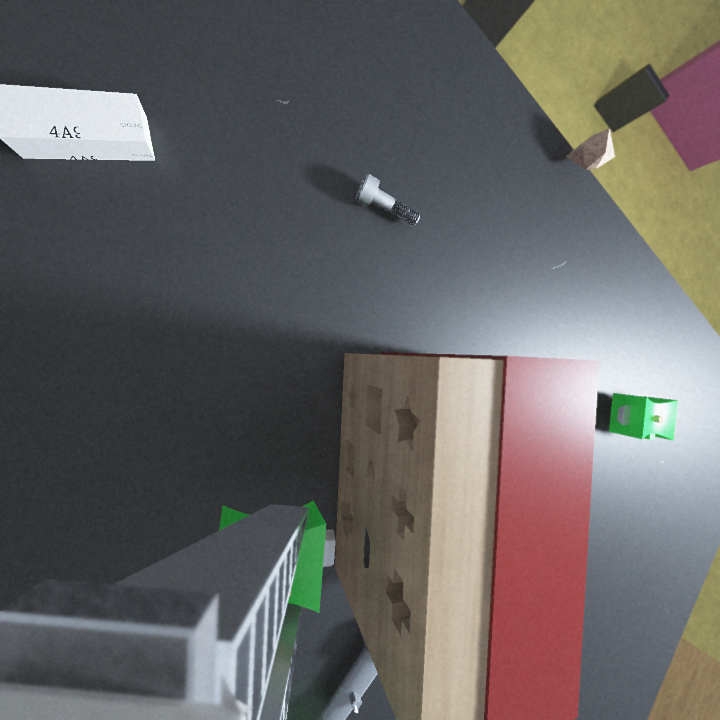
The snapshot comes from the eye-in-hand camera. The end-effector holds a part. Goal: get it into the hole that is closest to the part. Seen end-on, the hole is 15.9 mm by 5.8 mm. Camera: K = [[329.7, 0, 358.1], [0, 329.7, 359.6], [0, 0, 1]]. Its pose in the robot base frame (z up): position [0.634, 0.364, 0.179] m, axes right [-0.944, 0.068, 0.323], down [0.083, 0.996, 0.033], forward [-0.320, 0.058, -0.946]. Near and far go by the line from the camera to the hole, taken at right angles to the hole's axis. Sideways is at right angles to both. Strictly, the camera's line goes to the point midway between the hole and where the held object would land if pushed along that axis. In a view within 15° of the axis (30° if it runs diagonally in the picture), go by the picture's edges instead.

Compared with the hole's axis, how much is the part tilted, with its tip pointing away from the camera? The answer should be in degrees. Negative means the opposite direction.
2
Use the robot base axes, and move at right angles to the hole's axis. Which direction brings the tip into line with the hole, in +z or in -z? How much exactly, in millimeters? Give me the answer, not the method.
-z, 7 mm
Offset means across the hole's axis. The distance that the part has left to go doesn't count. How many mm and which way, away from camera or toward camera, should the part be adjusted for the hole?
10 mm away from the camera.
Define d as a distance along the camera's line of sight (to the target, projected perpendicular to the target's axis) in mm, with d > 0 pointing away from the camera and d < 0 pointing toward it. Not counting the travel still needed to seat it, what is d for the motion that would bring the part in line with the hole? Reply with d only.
10
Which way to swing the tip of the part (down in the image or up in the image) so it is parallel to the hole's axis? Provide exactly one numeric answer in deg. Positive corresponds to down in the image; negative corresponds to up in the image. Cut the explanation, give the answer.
-2
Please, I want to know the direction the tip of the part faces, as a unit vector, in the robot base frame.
[-0.98, 0.17, -0.01]
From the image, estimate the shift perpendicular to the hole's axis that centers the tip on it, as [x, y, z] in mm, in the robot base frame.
[0.9, 7.1, -7.5]
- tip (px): (333, 549)
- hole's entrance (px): (366, 550)
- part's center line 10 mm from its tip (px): (308, 552)
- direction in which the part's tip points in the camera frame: [0.94, 0.09, 0.33]
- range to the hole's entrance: 16.3 cm
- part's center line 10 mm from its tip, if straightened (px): (307, 553)
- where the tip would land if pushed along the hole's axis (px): (374, 543)
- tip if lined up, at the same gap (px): (328, 556)
